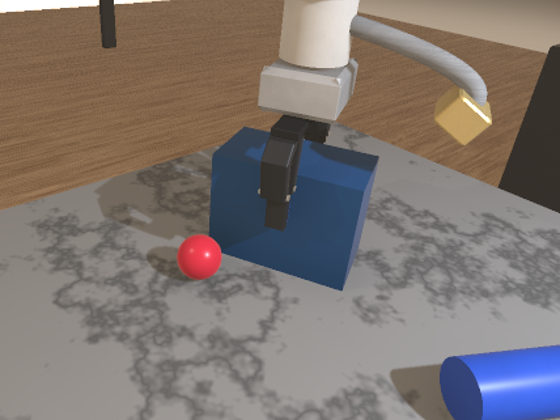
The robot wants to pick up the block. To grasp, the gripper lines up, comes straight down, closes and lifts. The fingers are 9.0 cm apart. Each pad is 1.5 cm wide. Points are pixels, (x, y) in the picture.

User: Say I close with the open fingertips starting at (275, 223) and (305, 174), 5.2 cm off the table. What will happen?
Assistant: It's held firmly, and lifts cleanly.
